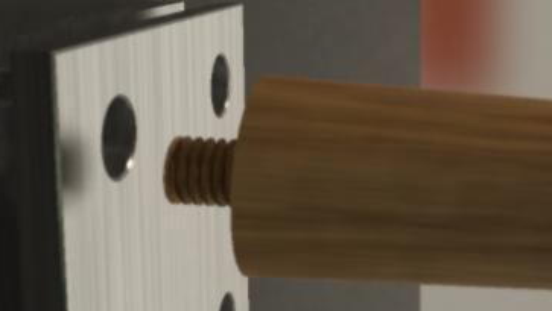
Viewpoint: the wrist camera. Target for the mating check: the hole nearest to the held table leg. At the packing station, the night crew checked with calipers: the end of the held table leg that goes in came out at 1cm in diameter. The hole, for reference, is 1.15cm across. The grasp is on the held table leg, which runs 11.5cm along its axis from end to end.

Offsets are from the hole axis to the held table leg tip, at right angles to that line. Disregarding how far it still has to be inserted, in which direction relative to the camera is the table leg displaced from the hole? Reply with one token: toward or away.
away
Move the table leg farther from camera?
No
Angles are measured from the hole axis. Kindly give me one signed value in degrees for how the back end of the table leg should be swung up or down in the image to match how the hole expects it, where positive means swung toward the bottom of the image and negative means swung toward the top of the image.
-2°
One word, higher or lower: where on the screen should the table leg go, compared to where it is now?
higher
